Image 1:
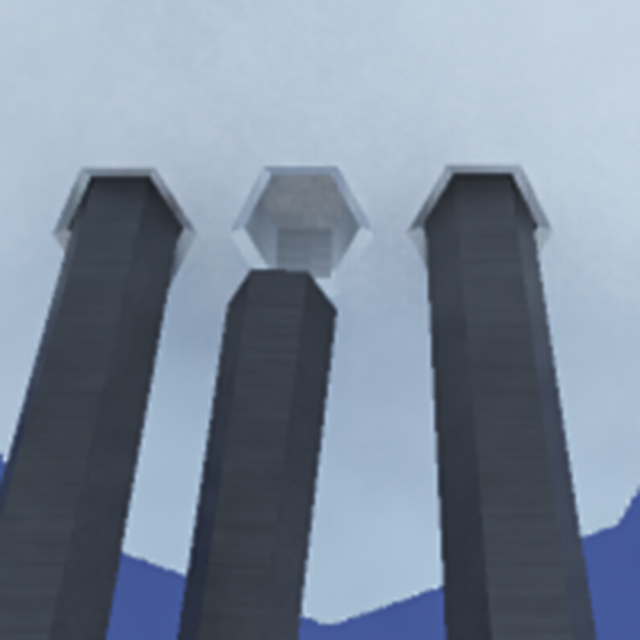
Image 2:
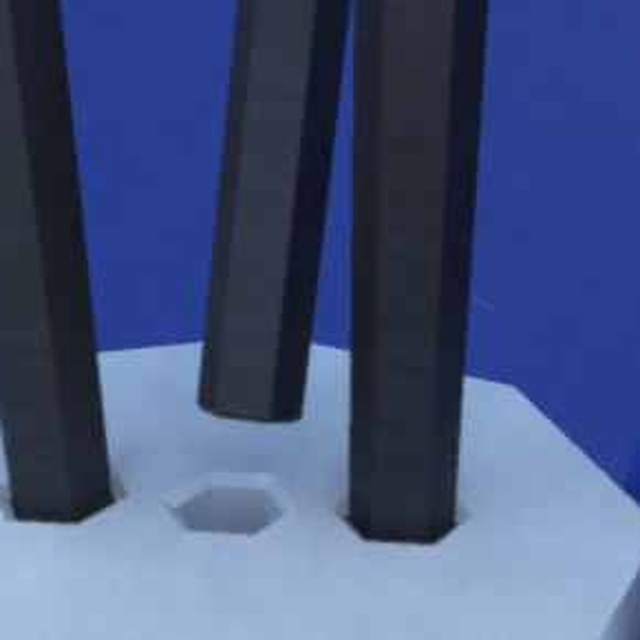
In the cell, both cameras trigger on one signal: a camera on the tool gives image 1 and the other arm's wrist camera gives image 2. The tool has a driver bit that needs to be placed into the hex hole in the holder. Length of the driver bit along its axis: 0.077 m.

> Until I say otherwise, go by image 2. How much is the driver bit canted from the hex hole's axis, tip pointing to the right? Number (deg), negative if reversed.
-8

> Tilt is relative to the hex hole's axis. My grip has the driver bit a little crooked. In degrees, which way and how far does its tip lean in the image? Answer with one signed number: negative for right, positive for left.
8°

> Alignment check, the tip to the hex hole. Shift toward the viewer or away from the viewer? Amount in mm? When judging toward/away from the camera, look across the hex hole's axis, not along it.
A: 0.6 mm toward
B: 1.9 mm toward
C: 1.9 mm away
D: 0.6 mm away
B

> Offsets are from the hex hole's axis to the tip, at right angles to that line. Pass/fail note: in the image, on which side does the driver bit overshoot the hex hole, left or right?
Right

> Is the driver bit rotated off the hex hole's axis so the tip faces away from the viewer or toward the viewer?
Toward

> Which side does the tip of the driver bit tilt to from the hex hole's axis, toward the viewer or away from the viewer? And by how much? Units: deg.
Toward, 19°
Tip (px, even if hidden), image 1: (282, 302)
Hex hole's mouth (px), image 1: (301, 232)
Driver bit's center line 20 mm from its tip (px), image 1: (248, 559)
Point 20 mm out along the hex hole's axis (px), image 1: (292, 381)
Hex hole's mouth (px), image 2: (229, 501)
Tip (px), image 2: (248, 417)
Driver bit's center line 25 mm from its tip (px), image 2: (291, 20)
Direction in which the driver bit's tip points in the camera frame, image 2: [-0.12, 0.98, 0.17]
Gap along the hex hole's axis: 5.3 mm
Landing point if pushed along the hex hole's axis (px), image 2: (251, 486)
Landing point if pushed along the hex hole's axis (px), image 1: (285, 266)

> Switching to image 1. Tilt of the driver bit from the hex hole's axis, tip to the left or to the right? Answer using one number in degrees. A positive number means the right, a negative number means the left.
3

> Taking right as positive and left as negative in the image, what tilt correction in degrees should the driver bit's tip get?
-3°
